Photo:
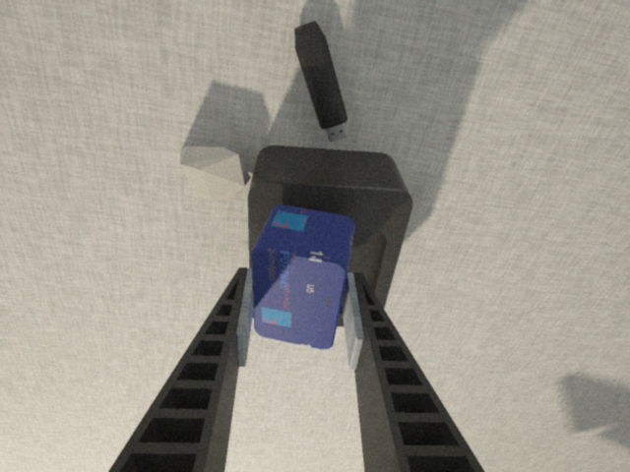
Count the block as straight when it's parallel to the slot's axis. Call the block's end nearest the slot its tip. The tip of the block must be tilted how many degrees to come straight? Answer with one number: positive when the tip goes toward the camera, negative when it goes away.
-2°

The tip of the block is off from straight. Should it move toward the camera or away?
away

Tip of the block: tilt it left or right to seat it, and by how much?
Left by 13°

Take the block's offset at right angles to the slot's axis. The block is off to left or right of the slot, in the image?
Left

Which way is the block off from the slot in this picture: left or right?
left

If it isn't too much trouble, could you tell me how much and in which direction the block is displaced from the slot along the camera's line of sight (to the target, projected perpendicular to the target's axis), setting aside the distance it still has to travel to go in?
18 mm toward the camera

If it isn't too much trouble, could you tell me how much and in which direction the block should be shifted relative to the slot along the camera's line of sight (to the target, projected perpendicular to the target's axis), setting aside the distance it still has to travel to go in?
18 mm away from the camera

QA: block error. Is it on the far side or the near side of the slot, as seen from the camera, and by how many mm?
Near side, 18 mm
